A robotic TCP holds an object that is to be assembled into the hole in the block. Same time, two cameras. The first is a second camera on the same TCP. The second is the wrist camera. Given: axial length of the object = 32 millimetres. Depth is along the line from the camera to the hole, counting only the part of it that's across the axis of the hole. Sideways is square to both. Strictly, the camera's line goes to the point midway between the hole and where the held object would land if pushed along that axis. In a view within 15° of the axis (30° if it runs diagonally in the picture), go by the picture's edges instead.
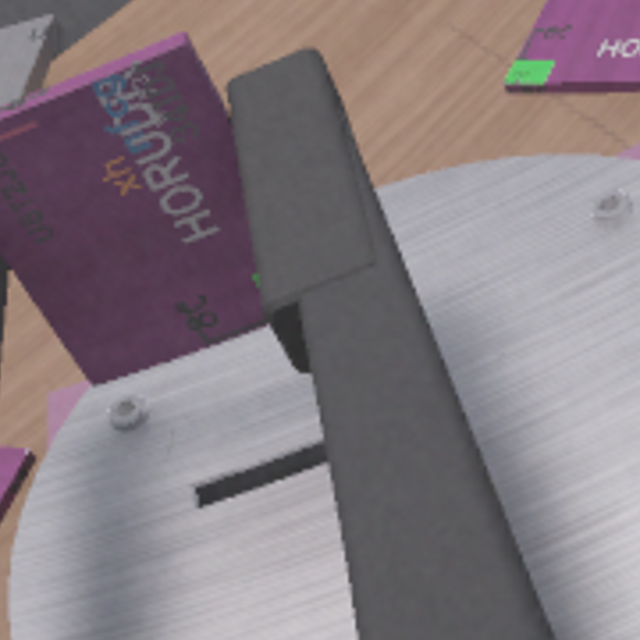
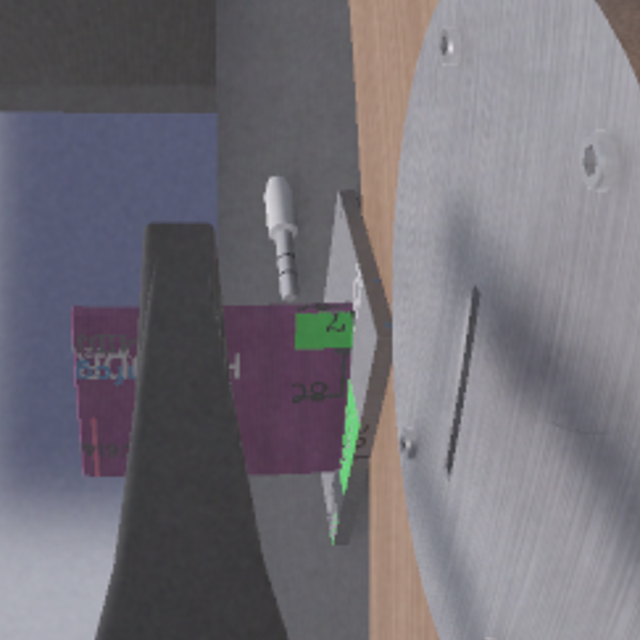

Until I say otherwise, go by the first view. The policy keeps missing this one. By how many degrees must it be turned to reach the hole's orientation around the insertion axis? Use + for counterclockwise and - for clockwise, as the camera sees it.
2.3°

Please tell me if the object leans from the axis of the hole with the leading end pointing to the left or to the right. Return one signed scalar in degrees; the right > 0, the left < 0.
0.6

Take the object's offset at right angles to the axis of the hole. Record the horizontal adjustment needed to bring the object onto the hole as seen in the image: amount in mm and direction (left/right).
3.4 mm right

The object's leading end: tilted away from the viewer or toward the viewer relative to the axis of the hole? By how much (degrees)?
toward, 1.5°

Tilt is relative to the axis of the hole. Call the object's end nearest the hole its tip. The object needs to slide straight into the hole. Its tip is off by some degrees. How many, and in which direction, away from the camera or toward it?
1.5 degrees, toward the camera.

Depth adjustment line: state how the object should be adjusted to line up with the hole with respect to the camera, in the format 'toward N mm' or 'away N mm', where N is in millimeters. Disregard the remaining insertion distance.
toward 9.9 mm

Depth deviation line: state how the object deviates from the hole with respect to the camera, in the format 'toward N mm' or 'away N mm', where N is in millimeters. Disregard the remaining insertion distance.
away 9.9 mm
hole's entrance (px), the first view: [317, 452]
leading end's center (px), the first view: [208, 342]
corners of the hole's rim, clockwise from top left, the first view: [194, 485], [437, 392], [445, 412], [196, 506]
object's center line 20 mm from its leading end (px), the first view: [116, 193]
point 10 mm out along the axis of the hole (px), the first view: [280, 389]
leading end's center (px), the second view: [347, 391]
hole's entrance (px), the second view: [460, 386]
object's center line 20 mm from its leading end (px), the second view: [178, 396]
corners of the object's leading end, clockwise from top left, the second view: [352, 301], [355, 311], [340, 471], [338, 461]
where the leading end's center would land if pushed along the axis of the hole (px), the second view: [434, 385]
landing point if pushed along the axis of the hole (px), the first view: [250, 409]

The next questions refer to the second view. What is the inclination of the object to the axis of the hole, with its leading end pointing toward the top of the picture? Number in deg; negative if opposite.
0.0
